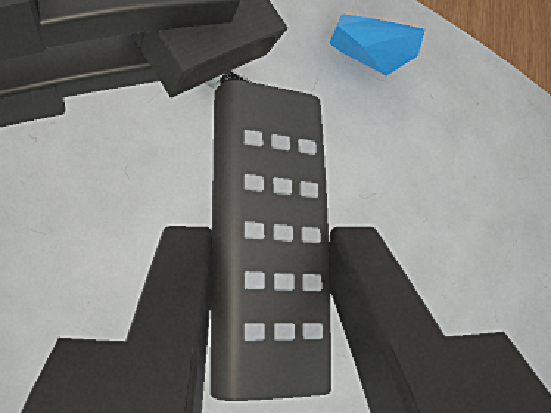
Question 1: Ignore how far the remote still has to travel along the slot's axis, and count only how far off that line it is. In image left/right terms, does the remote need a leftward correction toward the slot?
Yes
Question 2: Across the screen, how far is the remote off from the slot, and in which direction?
4.0 mm to the right
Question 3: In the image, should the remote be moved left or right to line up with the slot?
Left
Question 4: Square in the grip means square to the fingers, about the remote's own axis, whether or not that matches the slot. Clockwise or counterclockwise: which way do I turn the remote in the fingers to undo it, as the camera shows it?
counterclockwise
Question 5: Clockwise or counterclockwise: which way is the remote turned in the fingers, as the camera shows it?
clockwise
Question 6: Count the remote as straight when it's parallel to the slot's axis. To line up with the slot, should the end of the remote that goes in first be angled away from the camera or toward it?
toward
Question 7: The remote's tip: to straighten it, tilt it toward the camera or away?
Toward, by 23°.
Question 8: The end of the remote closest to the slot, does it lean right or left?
It leans right.
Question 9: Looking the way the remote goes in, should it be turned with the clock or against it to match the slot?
Against it
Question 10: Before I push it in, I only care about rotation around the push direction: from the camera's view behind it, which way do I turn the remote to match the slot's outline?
Counterclockwise
